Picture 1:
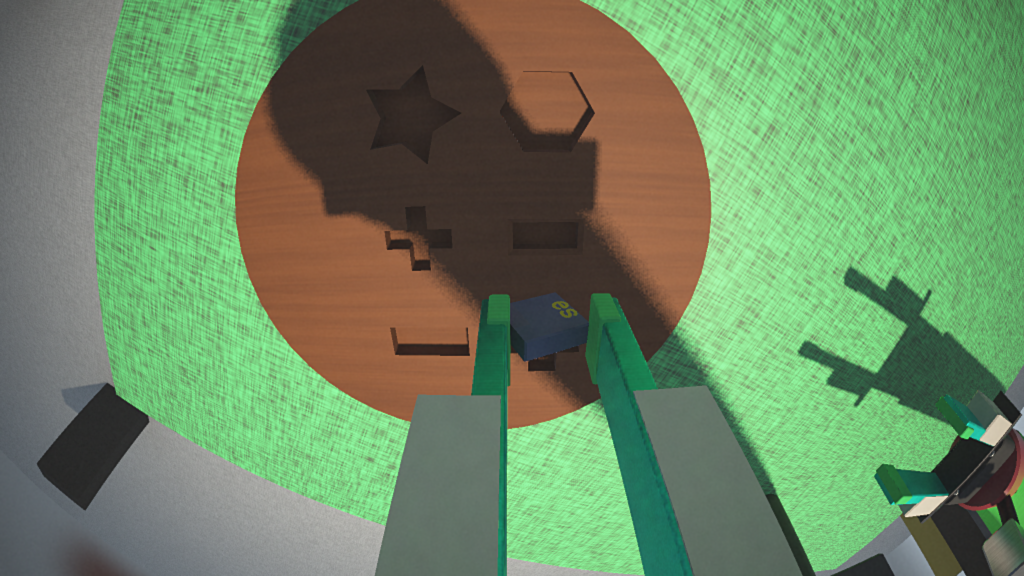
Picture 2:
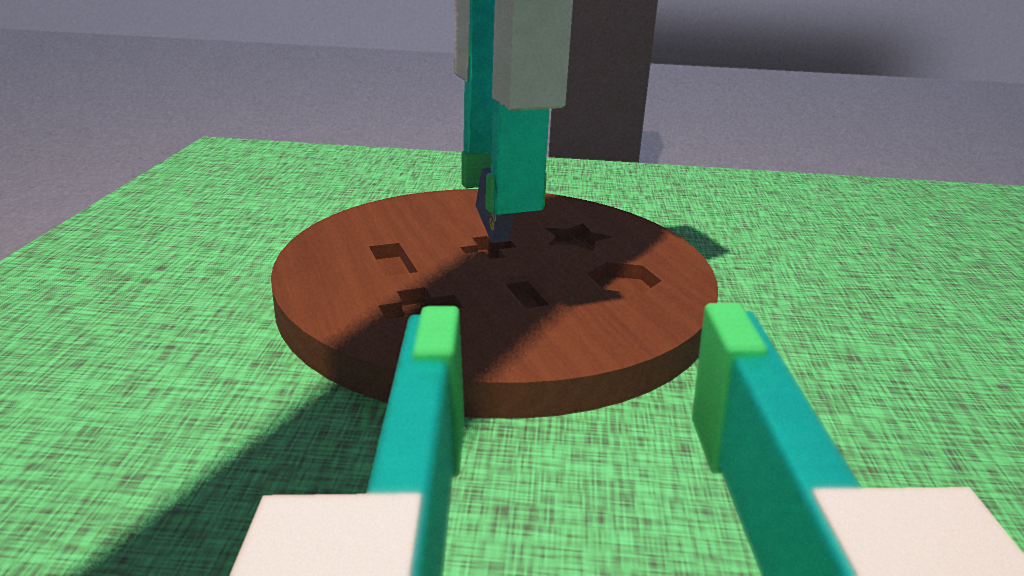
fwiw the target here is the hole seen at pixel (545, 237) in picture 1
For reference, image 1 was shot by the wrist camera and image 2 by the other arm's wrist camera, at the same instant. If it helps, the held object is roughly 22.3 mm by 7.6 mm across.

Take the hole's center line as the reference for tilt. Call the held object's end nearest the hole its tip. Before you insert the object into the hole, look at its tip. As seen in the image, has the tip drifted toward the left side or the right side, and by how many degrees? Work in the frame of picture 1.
The left side, 24 degrees
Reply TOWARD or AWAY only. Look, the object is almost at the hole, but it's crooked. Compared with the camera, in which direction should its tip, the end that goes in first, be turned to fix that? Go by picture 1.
AWAY
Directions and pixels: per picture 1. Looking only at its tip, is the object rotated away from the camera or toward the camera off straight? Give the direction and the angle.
Toward the camera, 6°
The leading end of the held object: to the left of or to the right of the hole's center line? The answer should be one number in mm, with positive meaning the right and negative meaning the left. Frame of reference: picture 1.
-11.0
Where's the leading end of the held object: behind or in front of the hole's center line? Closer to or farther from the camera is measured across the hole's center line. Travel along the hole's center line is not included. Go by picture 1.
Behind
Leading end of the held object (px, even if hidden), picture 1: [525, 308]
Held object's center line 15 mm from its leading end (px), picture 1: [546, 330]
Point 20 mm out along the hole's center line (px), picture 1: [550, 256]
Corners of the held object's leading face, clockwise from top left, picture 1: [496, 306], [553, 293], [552, 309], [497, 323]
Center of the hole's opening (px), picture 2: [527, 291]
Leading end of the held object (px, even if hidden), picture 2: [491, 223]
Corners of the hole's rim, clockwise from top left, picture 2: [505, 280], [527, 277], [551, 302], [527, 306]
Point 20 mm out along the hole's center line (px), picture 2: [529, 249]
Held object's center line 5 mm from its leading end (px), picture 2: [493, 215]
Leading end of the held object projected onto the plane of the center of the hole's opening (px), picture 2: [489, 286]
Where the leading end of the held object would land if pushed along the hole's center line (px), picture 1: [522, 271]
